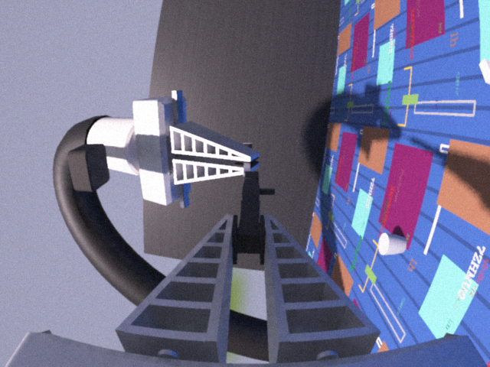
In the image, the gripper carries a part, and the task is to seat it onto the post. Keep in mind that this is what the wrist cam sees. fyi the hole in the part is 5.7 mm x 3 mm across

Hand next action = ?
Shift the part 3.6 mm to the left and 0.7 mm further from the camera. Then push it straight on.
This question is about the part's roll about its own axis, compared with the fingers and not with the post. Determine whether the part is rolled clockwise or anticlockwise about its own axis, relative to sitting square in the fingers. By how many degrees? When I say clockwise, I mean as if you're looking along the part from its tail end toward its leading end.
1° clockwise
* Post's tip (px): (246, 174)
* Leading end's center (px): (251, 175)
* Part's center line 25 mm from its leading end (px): (251, 189)
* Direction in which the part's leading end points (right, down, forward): [0.03, -0.37, 0.93]
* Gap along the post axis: 4.3 mm
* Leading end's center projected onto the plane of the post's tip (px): (251, 173)
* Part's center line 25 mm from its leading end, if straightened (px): (252, 189)
